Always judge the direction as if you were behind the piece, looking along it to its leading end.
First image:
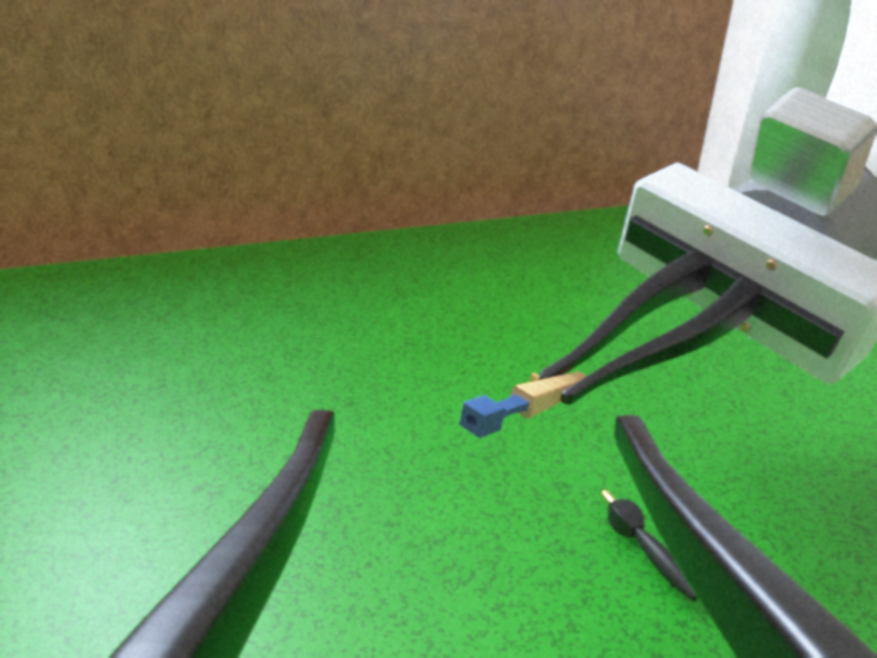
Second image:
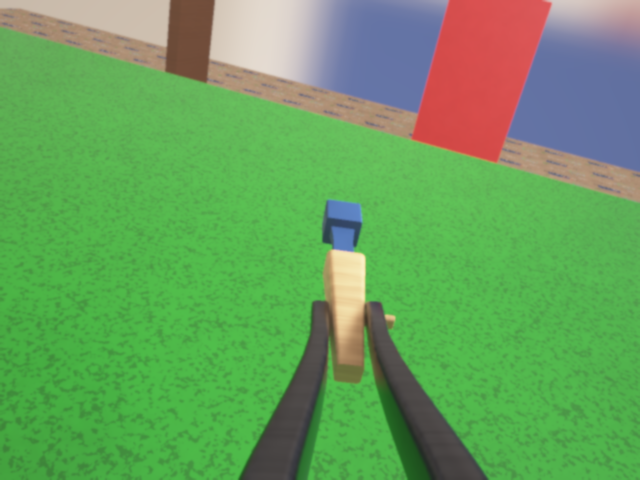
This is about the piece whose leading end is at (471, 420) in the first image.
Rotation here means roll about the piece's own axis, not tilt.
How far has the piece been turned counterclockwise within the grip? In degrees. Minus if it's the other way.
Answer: -8.5
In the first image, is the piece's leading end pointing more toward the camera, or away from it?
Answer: toward
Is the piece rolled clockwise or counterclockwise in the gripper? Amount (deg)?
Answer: 8.5 deg clockwise
